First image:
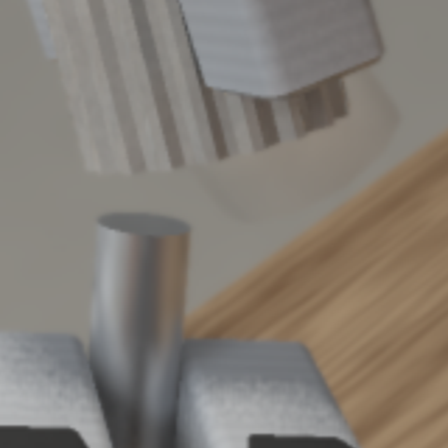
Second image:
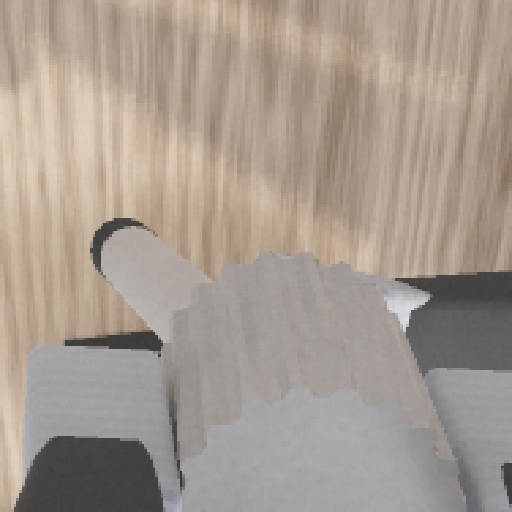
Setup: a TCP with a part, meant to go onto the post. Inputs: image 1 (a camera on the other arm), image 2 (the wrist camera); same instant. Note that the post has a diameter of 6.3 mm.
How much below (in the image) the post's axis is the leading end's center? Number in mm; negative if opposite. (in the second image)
-8
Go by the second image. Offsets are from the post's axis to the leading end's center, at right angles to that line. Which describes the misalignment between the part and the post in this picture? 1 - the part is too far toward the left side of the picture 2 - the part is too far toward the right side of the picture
1
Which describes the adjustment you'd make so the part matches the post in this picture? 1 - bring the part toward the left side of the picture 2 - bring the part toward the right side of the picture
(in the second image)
2
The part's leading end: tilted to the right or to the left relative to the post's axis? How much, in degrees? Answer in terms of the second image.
10° right
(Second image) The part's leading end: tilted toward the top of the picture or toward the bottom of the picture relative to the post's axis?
up
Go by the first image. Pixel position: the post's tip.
x=143, y=223
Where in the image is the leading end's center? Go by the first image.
x=214, y=138
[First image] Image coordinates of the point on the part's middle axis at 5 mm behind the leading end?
x=197, y=72
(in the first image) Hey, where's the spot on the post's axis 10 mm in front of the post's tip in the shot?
x=153, y=79
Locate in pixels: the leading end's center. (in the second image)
x=282, y=360
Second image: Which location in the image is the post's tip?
x=330, y=443
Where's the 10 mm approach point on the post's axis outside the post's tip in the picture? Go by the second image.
x=372, y=483
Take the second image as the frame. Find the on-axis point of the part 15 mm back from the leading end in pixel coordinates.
x=305, y=465
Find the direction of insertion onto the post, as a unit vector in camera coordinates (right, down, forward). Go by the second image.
[-0.09, -0.09, 0.99]
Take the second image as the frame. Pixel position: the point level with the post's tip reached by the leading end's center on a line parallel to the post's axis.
x=266, y=346
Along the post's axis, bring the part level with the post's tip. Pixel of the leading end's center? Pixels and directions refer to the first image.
x=209, y=200
